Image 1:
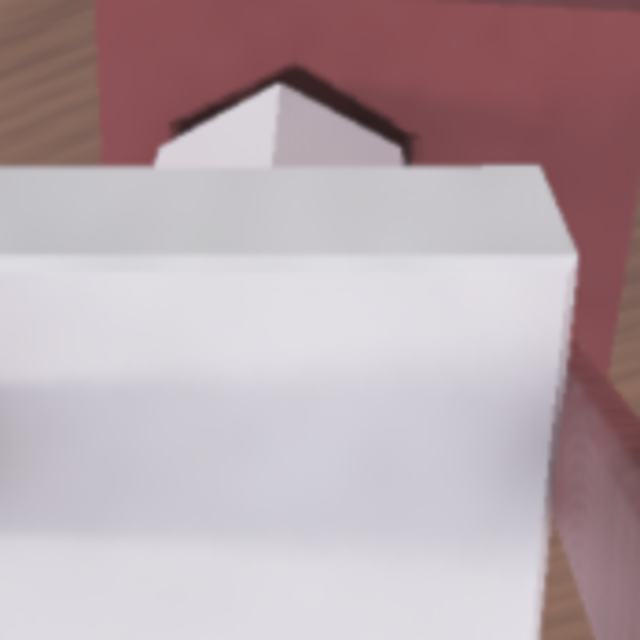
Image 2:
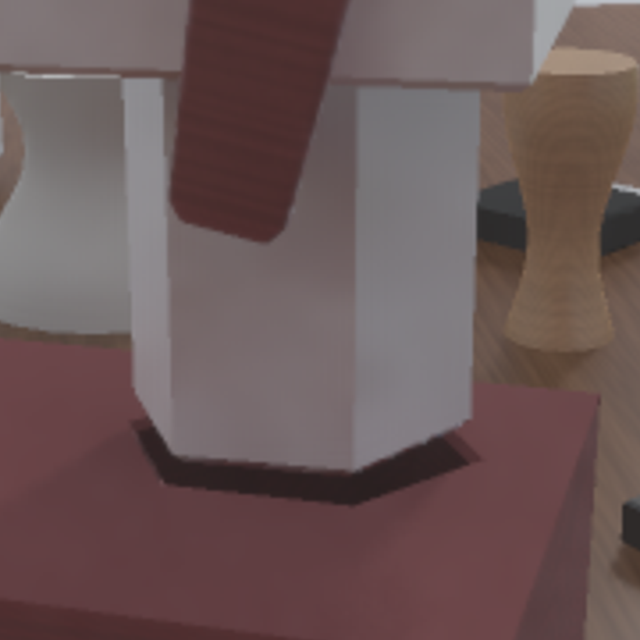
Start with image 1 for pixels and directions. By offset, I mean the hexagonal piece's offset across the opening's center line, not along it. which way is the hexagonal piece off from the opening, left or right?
left
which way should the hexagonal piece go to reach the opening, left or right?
right
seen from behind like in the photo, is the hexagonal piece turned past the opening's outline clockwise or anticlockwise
anticlockwise
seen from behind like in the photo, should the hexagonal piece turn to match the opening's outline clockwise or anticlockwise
clockwise
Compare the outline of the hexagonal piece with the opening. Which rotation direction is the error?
Counterclockwise
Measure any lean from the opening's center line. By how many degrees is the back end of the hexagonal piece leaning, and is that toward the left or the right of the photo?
4°, toward the right.
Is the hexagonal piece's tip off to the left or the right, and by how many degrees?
The left, 4°
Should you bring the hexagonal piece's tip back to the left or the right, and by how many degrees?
The right, 4°
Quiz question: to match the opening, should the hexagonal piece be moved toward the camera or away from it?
Toward it
